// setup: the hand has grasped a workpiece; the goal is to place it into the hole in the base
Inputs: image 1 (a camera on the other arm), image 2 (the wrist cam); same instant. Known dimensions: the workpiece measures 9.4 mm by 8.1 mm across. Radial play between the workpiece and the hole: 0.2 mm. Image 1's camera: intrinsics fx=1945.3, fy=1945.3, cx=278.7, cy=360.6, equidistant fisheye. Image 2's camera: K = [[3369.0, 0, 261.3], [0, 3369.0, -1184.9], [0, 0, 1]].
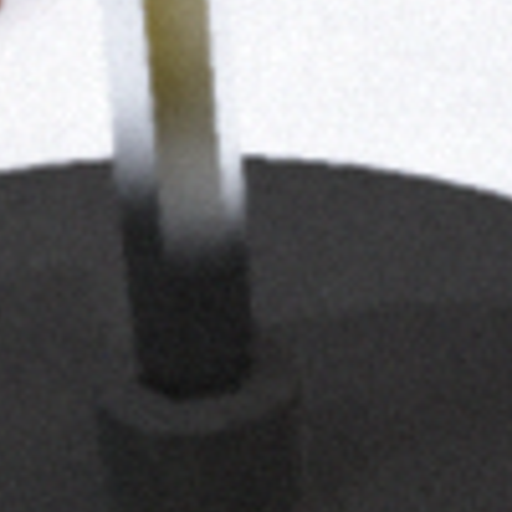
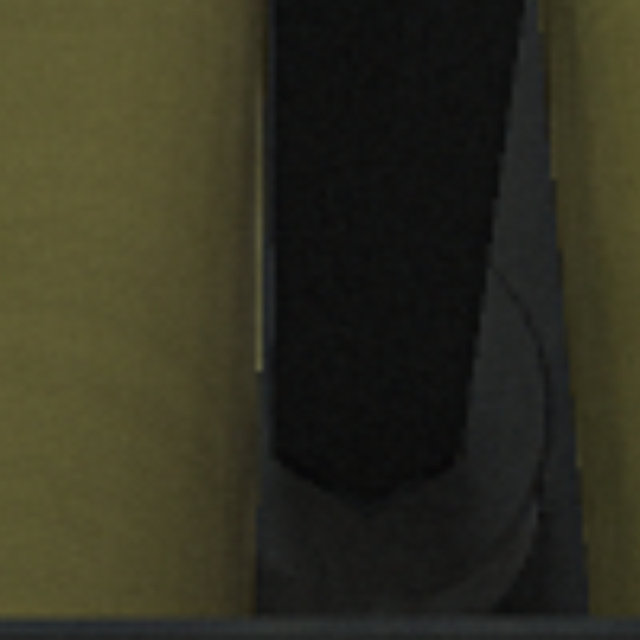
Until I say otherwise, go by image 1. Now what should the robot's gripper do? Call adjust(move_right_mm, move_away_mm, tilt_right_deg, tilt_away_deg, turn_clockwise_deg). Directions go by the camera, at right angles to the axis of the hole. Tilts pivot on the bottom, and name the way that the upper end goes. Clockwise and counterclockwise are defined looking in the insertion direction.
adjust(0.0, 0.0, 0, 0, 0)
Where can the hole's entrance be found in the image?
x=196, y=370
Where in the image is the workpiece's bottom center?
x=195, y=358
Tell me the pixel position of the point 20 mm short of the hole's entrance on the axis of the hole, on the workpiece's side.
x=175, y=136
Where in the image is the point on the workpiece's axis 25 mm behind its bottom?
x=169, y=57
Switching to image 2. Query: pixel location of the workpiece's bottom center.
x=368, y=394
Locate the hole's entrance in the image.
x=368, y=400
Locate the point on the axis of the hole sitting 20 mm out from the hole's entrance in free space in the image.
x=373, y=256
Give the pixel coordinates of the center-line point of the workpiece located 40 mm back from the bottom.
x=388, y=65
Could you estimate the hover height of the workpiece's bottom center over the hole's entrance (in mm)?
1.1 mm
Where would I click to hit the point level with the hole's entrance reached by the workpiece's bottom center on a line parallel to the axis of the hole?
x=368, y=401
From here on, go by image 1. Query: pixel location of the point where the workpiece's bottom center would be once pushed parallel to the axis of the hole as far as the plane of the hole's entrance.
x=196, y=370
